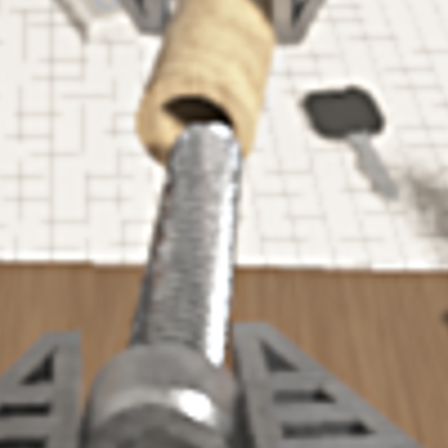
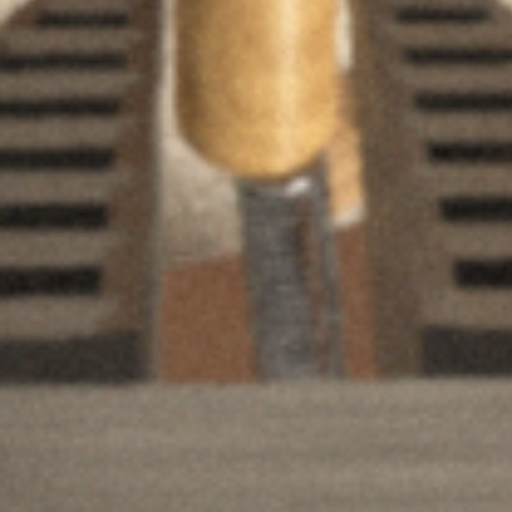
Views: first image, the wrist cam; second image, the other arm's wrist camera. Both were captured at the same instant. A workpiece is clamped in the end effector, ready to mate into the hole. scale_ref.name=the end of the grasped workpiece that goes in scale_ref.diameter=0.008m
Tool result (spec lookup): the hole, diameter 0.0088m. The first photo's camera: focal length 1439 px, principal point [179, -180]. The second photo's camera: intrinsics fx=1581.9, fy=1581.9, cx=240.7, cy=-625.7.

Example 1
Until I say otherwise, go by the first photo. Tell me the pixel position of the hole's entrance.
[194, 128]
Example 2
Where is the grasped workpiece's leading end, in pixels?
[206, 157]
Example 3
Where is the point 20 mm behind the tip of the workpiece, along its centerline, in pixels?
[189, 269]
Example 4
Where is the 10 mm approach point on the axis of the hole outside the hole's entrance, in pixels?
[177, 187]
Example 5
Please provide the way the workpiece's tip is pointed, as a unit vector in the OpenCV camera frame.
[0.10, -0.27, 0.96]
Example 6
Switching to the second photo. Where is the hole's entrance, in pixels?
[254, 108]
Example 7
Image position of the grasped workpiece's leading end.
[279, 151]
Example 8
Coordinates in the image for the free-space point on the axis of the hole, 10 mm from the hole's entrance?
[254, 201]
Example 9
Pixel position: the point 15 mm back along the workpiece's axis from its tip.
[294, 305]
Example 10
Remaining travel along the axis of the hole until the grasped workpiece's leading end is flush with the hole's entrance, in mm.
5 mm
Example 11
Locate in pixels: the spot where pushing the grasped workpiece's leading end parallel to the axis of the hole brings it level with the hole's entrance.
[279, 107]
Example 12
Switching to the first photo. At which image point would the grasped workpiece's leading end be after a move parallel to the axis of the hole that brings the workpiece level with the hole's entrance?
[213, 130]
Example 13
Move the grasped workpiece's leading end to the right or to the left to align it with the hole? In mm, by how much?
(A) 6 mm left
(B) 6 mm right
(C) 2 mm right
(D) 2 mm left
D
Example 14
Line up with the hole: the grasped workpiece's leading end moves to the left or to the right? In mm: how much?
2 mm left
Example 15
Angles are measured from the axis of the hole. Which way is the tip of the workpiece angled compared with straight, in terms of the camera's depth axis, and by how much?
Away from the camera, 8°
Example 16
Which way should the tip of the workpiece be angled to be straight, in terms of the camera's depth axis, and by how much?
Toward the camera, 8°
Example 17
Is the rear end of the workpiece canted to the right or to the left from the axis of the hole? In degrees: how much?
3° right
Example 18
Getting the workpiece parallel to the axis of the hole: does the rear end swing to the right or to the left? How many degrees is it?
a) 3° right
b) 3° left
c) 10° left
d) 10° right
b
